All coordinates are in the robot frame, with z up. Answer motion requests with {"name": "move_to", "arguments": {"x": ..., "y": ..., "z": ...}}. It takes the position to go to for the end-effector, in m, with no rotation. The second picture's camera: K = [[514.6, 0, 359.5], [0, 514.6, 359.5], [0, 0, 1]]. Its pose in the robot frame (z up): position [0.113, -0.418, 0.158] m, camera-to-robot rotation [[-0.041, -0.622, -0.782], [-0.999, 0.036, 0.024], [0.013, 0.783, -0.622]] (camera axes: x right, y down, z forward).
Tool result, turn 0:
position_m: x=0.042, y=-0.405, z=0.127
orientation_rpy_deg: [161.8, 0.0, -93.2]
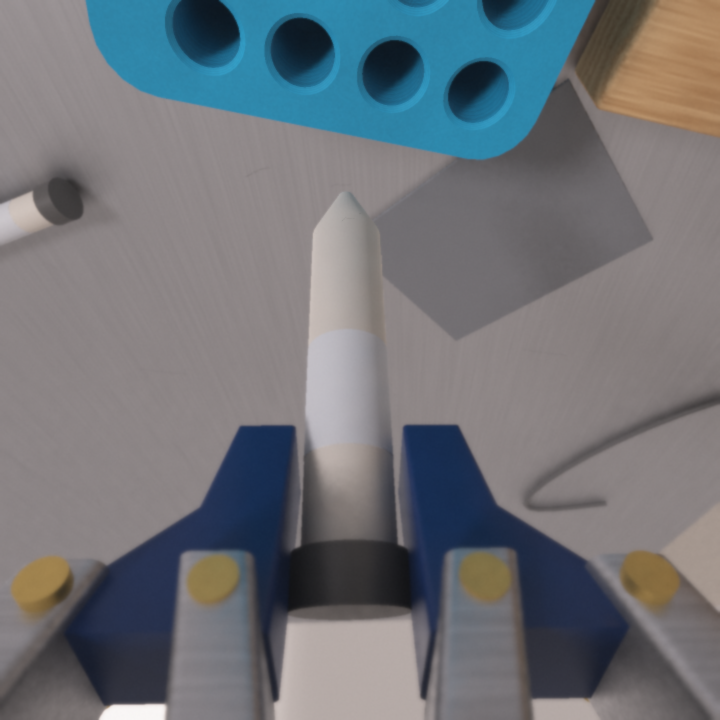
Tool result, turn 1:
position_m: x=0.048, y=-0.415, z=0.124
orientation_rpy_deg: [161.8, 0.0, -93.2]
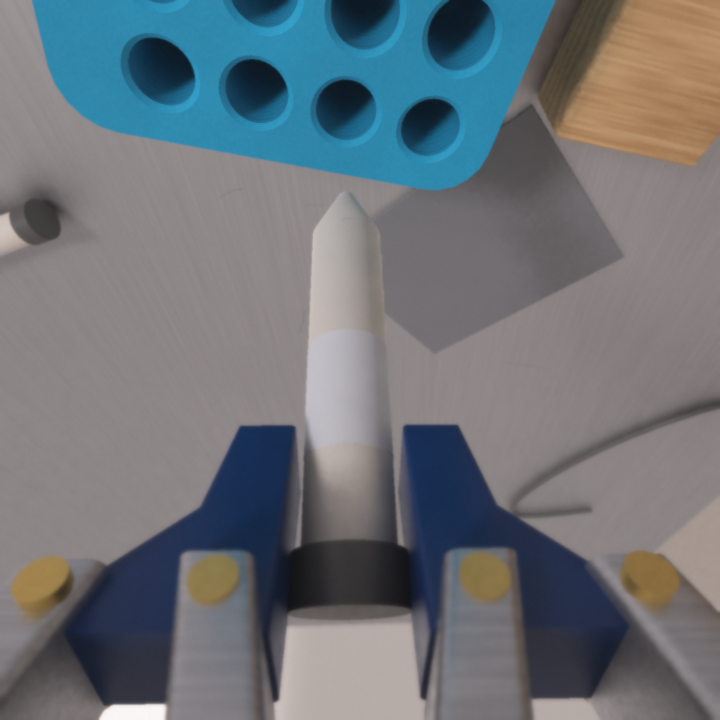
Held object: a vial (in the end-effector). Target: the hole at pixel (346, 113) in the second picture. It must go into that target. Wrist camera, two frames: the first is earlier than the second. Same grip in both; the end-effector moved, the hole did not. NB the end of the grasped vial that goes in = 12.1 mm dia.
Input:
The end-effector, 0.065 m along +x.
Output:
{"name": "move_to", "arguments": {"x": 0.113, "y": -0.415, "z": 0.124}}
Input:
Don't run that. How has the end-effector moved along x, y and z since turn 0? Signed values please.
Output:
x=0.006, y=-0.010, z=-0.003
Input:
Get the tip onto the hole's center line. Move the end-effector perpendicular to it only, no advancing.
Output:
{"name": "move_to", "arguments": {"x": 0.052, "y": -0.415, "z": 0.124}}
